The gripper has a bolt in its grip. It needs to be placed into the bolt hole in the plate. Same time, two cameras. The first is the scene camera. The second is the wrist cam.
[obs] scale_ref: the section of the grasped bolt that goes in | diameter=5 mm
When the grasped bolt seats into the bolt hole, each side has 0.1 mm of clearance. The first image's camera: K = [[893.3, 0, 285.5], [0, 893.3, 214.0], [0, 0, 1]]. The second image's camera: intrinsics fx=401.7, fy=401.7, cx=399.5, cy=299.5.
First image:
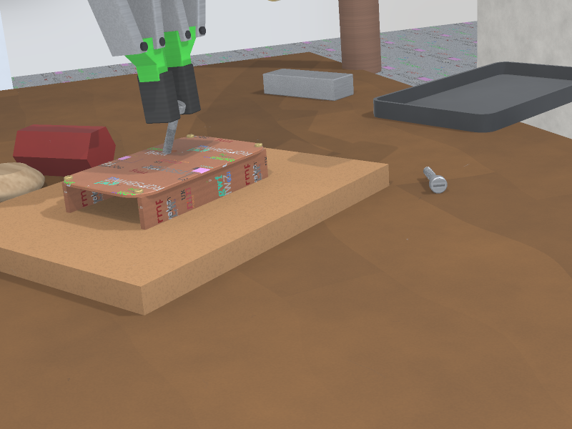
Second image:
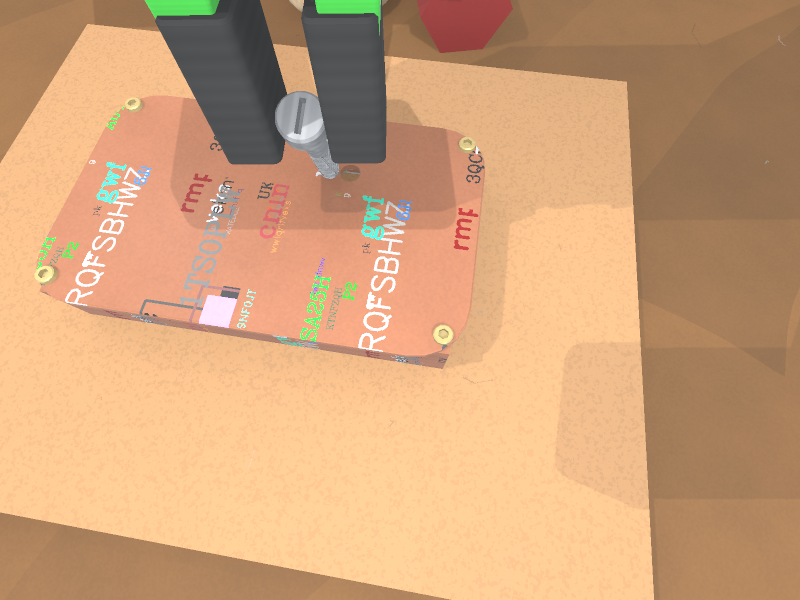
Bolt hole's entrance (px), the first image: [172, 151]
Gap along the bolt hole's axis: 1.0 mm
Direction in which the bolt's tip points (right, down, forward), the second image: [0.00, 0.00, 1.00]
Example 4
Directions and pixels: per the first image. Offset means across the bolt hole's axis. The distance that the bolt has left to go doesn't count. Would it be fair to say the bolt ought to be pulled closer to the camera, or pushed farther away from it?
pushed
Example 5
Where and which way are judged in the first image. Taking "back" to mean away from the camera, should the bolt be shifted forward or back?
back
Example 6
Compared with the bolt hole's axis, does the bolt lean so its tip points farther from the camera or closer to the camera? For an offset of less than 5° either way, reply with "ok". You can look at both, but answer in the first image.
Farther
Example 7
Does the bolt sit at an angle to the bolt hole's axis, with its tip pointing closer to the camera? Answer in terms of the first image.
No
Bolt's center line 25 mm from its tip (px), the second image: [306, 127]
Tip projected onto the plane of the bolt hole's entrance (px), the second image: [330, 172]
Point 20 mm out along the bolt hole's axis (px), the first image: [168, 116]
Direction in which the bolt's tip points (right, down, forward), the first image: [-0.26, 0.85, 0.47]
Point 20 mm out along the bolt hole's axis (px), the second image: [338, 110]
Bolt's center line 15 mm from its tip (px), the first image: [172, 127]
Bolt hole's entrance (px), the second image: [350, 173]
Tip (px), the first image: [166, 152]
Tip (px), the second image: [329, 169]
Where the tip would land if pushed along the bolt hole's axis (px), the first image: [166, 153]
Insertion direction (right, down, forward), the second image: [0.01, 0.35, 0.94]
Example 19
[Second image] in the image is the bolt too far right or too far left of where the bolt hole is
too far left
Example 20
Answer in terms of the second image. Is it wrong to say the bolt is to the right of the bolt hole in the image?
Yes
